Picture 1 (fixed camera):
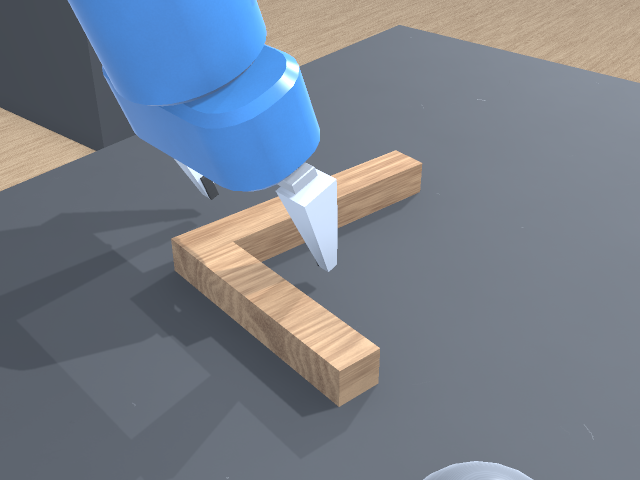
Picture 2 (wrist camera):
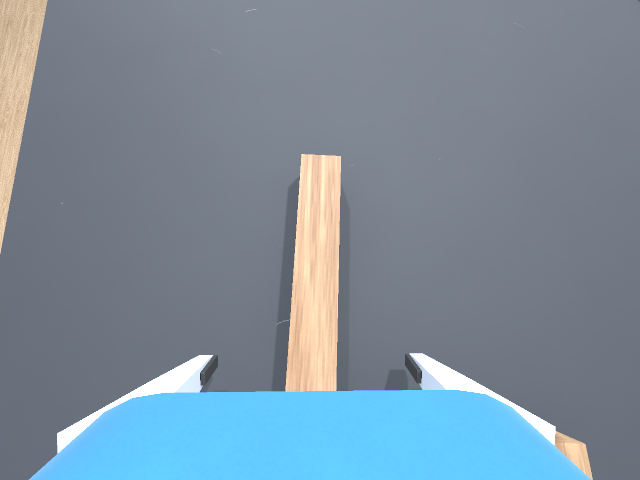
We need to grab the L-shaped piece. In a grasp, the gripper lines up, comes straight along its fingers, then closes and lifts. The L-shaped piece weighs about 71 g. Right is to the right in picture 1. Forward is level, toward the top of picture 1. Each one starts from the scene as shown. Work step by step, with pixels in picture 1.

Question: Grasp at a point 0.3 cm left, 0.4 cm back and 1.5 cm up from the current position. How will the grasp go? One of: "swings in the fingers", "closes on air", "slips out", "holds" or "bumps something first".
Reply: Open fingertips: (208, 177) and (316, 241)
Their height above the table: 2.7 cm
Way in: clear.
Between the pads: nothing. They close 0.6 cm short of it.
Answer: closes on air

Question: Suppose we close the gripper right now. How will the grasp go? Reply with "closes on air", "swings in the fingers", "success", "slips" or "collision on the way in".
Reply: Open fingertips: (215, 197) and (321, 262)
Their height above the table: 1.1 cm
Way in: clear.
The fingers overlap it by 1.0 cm from their tips.
Width at the pads: 2.2 cm
Once gripped, the pads press on it head-on.
Weight: about 71 g
Center of mass: (297, 250)
The pads can hold that.
Answer: success

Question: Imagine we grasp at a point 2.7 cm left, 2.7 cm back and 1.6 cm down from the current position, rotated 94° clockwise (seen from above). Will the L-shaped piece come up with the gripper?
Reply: Open fingertips: (132, 313) and (280, 251)
Their height above the table: -0.5 cm
Way in: a finger hits the L-shaped piece at (269, 204).
Answer: No

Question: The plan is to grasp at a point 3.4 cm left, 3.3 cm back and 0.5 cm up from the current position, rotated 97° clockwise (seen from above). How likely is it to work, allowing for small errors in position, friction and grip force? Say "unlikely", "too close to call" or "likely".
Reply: Open fingertips: (107, 284) and (269, 227)
Their height above the table: 1.6 cm
Way in: a finger hits the L-shaped piece at (267, 218).
Answer: unlikely

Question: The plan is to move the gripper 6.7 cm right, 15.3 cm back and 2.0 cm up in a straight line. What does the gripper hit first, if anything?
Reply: Path of the gripper's tip: (265, 227) to (421, 399)
Height above the table: 1.1 cm to 3.2 cm
After 3.6 cm, a finger hits the L-shaped piece at (228, 216).
Answer: The L-shaped piece

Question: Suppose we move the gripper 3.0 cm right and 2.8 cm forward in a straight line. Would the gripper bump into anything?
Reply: Path of the gripper's tip: (265, 227) to (320, 202)
Height above the table: 1.1 cm to 1.1 cm
Nothing is in the way.
Answer: No
